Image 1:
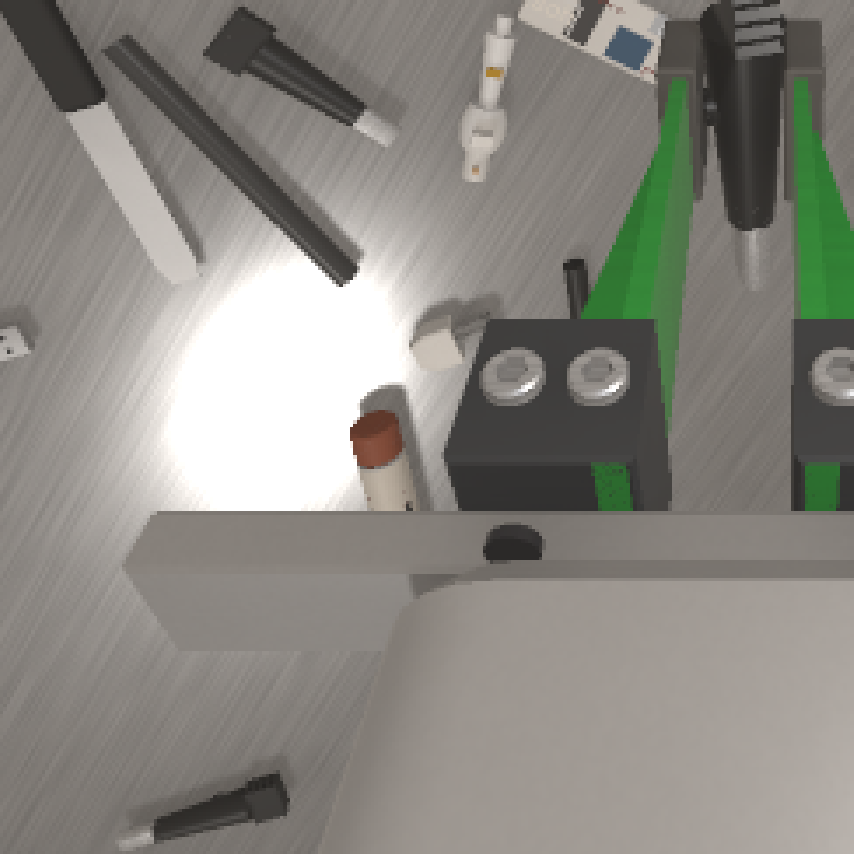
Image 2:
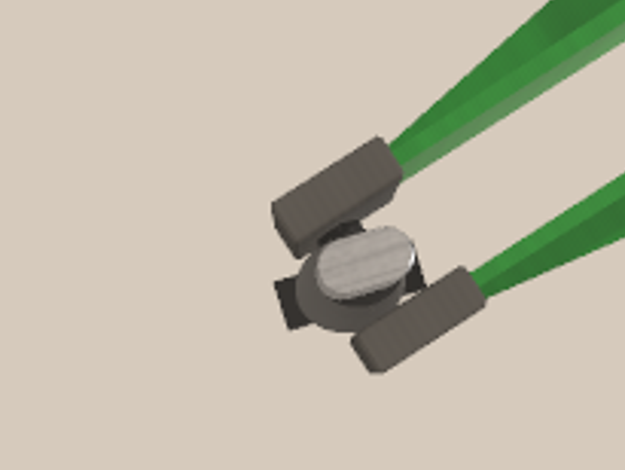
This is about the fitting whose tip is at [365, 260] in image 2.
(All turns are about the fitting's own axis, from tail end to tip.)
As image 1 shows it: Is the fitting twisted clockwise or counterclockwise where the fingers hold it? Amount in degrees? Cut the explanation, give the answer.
counterclockwise, 16 degrees

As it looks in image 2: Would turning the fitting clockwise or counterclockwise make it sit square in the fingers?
counterclockwise
